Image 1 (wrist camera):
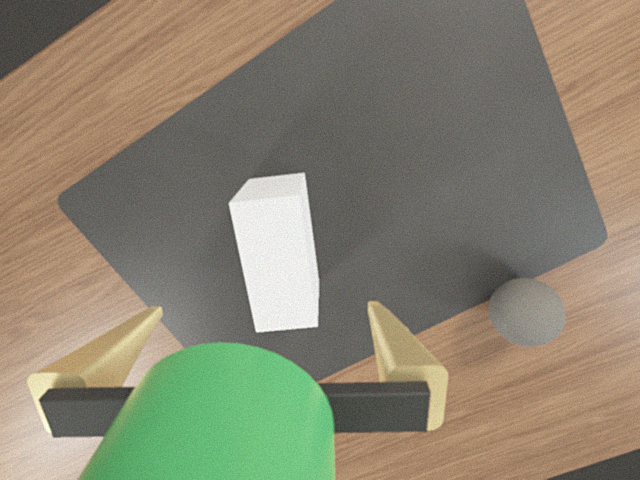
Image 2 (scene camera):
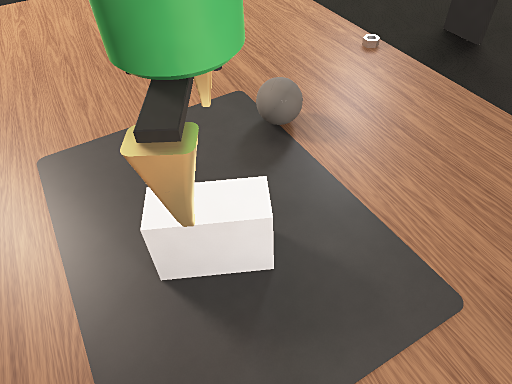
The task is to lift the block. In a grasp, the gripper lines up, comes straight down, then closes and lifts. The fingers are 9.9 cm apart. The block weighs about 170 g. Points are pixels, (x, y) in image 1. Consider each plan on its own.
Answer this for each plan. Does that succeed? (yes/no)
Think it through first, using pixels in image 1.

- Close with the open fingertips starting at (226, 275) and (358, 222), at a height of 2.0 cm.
Way in: clear.
The fingers overlap it by 3.8 cm from their tips.
Width at the pads: 4.2 cm
Once gripped, the pads press on it about 15° from head-on.
Weight: about 170 g
Center of mass: (281, 248), 0.6 cm horizontally from the middle of where it's gripped
The pads can hold that.
Answer: yes

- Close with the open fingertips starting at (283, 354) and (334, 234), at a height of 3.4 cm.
Way in: clear.
The fingers overlap it by 2.5 cm from their tips.
They meet a corner or a slope.
That's too steep for friction to hold.
Answer: no

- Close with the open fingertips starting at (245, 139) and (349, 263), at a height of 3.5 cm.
Way in: clear.
The fingers overlap it by 2.3 cm from their tips.
They meet a corner or a slope.
That's too steep for friction to hold.
Answer: no
